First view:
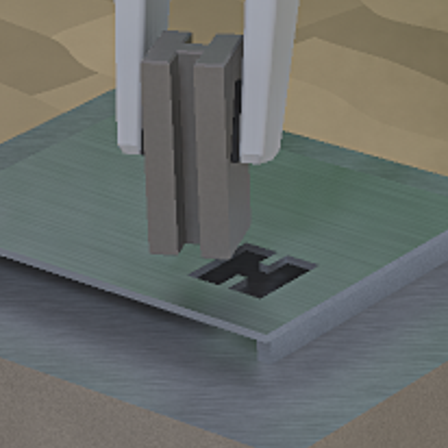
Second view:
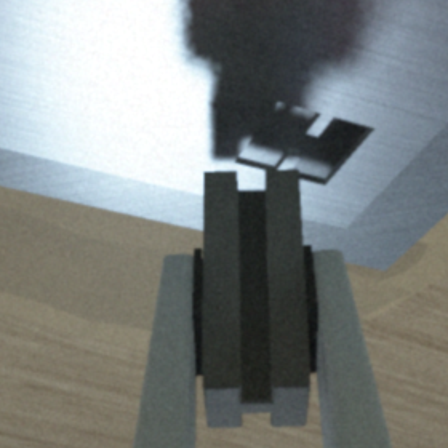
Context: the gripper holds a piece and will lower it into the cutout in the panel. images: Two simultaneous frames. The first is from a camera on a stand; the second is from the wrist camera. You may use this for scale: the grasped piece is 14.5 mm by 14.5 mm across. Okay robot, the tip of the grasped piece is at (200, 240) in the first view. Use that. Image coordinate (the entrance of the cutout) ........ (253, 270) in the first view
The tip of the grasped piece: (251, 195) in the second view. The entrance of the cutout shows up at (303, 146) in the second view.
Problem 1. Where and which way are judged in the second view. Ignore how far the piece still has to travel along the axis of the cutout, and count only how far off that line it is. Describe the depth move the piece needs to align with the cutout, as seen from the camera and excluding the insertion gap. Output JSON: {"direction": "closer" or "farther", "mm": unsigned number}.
{"direction": "closer", "mm": 3}
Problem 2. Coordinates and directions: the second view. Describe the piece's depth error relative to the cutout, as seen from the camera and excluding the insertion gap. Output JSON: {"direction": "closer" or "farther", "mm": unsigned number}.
{"direction": "farther", "mm": 3}
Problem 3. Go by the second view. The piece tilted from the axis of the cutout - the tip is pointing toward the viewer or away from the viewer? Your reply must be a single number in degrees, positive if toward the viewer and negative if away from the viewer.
0
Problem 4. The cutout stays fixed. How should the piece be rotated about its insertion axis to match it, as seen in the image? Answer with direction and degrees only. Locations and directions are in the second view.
clockwise 25 degrees
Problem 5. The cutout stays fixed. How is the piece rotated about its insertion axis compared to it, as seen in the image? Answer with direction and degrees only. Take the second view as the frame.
counterclockwise 25 degrees
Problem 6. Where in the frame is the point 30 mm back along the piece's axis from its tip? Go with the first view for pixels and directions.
(194, 80)
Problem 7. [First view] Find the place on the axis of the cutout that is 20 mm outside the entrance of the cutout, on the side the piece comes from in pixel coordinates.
(249, 165)
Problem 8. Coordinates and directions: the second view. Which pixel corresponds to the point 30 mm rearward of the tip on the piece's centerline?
(255, 368)
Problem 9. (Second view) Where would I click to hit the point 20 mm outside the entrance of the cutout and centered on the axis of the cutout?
(309, 254)
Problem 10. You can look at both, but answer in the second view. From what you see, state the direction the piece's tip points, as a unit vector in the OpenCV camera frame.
[-0.01, -0.86, 0.51]
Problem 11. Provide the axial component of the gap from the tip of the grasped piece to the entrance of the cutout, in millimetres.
7 mm
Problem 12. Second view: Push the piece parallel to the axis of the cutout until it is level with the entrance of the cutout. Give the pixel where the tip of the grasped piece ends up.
(250, 161)
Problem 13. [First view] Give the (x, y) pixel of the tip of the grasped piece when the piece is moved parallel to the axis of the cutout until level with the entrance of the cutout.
(201, 275)
